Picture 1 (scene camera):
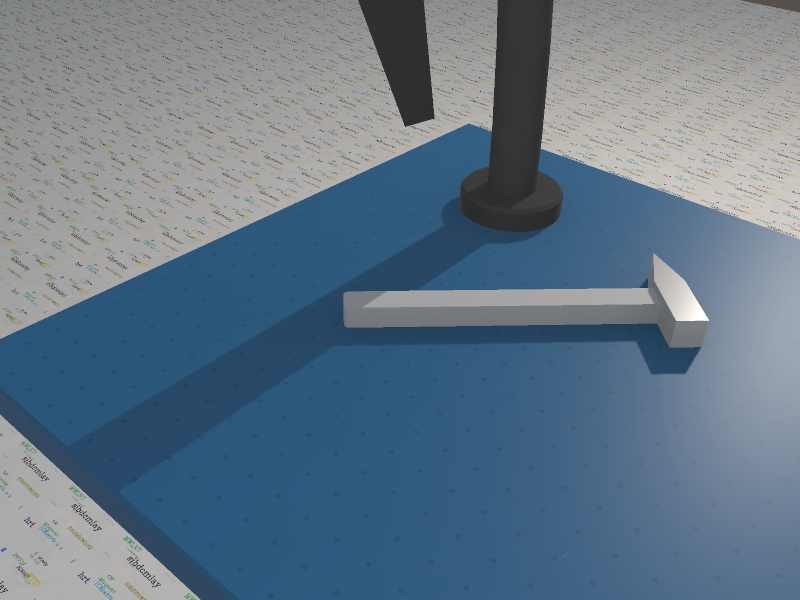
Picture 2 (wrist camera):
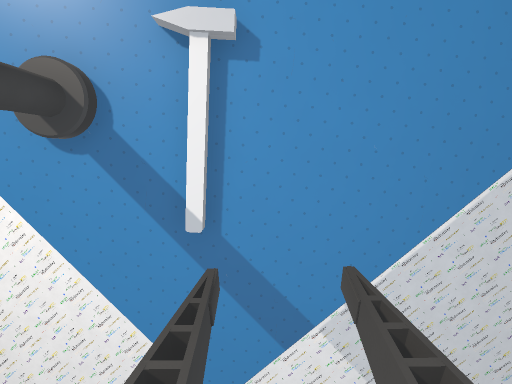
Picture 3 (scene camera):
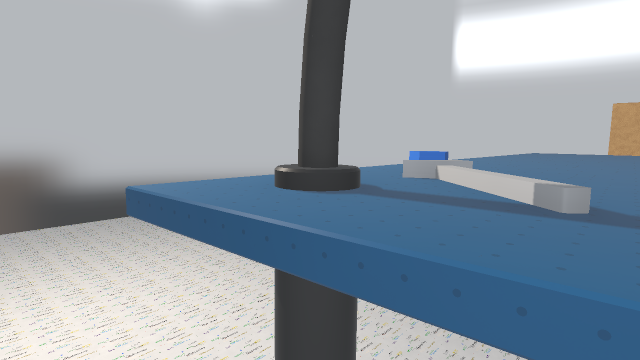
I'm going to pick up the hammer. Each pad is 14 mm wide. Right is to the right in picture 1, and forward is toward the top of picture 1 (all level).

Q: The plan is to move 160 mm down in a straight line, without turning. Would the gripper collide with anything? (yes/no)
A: no
